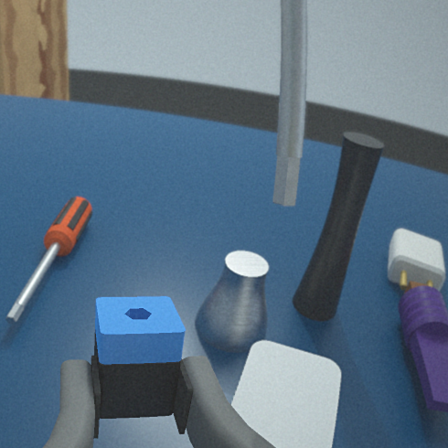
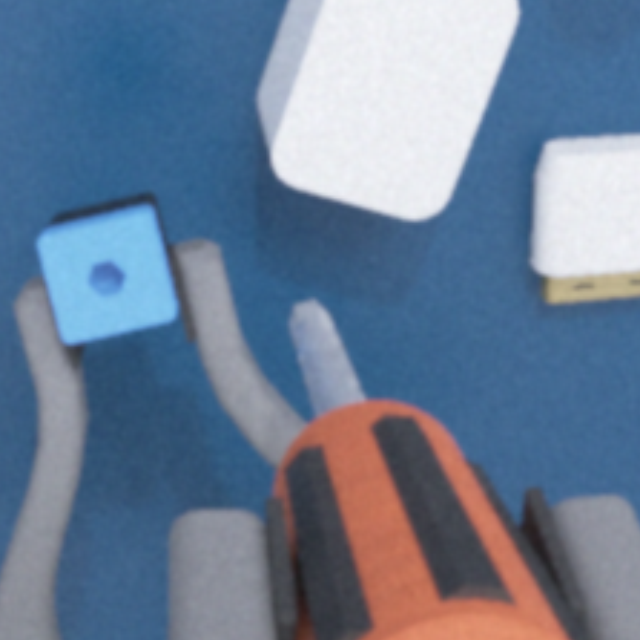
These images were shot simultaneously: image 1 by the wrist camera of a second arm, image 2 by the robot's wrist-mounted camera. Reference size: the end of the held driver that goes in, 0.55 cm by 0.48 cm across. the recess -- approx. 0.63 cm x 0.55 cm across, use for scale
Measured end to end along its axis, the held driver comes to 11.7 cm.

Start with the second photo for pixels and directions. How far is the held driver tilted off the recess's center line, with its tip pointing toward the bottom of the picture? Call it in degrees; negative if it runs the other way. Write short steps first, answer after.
Tip at [308, 318]
50 mm back along its center line: [348, 429]
If it were straight, that would be at [348, 429]
The difference has a component of 0.0 px toward the top of the picture
At about 9.22 px/mm, that's 0.0 / 9.22 = 0.0 mm
Its rear end leans asin(0.0 / 50) = 0° that way
=> 0
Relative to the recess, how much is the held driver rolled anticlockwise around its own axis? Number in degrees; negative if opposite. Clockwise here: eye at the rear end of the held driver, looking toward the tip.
1
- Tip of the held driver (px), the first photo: [283, 203]
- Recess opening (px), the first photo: [138, 313]
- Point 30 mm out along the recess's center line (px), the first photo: [146, 183]
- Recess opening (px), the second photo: [106, 278]
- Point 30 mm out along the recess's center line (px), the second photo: [93, 323]
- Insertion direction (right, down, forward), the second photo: [0.00, -0.06, 1.00]
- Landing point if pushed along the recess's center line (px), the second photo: [294, 278]
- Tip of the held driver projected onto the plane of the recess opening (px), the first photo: [264, 323]
